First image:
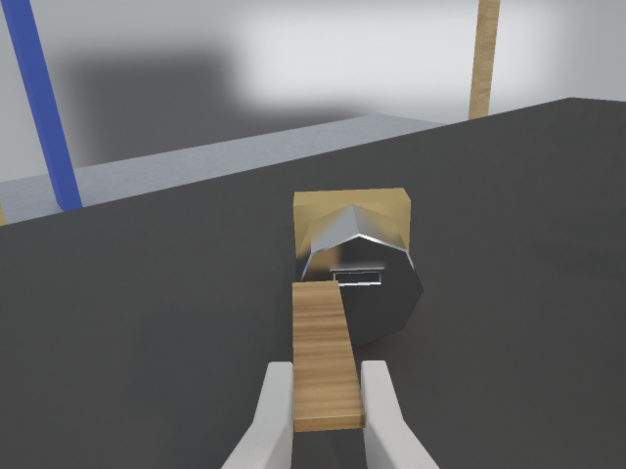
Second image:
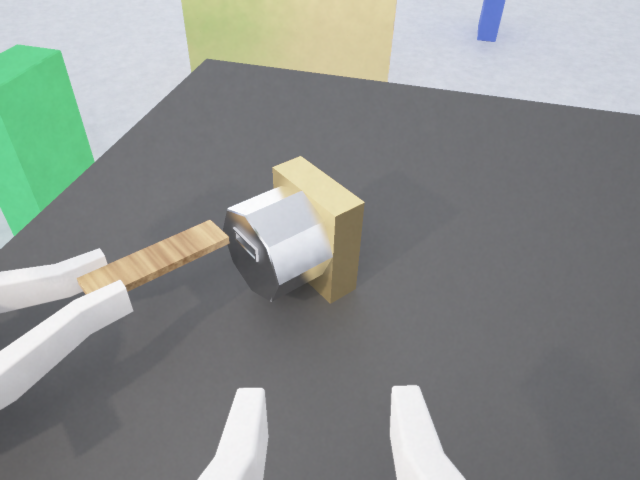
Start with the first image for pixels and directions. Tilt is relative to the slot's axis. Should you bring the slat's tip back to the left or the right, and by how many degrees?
The right, 2.8°
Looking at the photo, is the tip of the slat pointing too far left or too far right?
It's pointing too far left.
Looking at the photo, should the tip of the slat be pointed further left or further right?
It should be pointed further right.
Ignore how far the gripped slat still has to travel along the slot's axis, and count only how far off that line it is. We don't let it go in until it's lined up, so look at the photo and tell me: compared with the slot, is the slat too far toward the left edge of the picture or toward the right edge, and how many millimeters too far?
Toward the left edge, 21.0 mm
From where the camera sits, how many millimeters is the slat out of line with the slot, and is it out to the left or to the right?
21.0 mm, to the left
